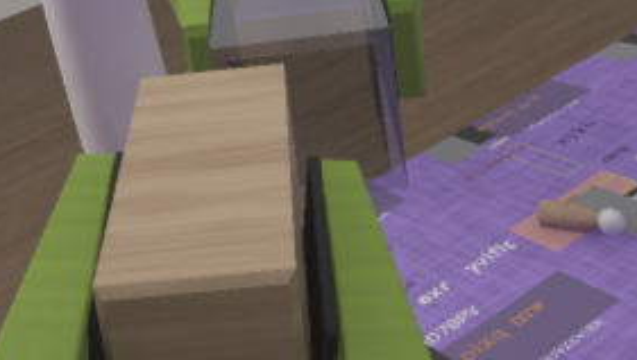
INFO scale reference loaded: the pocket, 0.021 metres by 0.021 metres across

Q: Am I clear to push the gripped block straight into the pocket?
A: No. Shift the gripped block 12.7 mm right and 1.7 mm to the near side. Then slide it straight in.

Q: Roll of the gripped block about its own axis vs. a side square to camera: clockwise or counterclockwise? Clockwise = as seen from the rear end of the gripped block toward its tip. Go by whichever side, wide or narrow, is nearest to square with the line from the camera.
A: counterclockwise

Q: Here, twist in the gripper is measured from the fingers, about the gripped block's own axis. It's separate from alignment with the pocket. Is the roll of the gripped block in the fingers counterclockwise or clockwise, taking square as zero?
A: counterclockwise
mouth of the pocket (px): [310, 119]
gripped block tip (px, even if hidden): [221, 132]
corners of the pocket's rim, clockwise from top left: [227, 61], [374, 43], [391, 176], [248, 192]
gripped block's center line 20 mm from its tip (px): [216, 217]
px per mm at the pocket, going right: 7.0
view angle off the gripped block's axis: 30 degrees
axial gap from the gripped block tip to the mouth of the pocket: 0.5 mm
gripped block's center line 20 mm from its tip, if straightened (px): [215, 217]
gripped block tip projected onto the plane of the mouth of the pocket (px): [221, 130]
